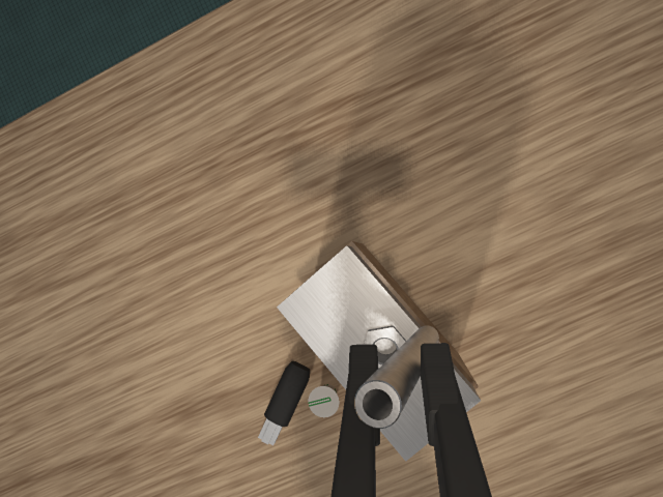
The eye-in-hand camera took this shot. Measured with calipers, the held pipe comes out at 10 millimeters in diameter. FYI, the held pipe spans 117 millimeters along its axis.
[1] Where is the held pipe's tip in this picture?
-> [427, 337]
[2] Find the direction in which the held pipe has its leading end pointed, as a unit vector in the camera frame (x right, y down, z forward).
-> [0.27, 0.05, 0.96]
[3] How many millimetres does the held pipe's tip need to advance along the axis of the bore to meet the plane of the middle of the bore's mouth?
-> Hard to tell from nearly end-on: about 0 to 20 mm. A side view would settle it.
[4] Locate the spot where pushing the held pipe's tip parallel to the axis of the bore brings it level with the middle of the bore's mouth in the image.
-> [427, 336]
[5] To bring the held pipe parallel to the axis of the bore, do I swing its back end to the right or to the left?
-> Right
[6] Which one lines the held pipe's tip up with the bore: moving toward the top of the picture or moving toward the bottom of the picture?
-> Down
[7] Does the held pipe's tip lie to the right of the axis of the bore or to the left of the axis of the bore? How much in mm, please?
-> Right, 18.4 mm
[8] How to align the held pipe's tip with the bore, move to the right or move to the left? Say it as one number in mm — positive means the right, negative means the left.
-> -18.4
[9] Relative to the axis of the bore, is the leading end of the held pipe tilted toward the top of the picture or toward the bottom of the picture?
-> Down
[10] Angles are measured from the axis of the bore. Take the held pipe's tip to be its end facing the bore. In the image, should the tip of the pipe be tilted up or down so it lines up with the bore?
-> up
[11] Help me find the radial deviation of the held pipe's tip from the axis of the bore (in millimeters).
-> 19.7 mm
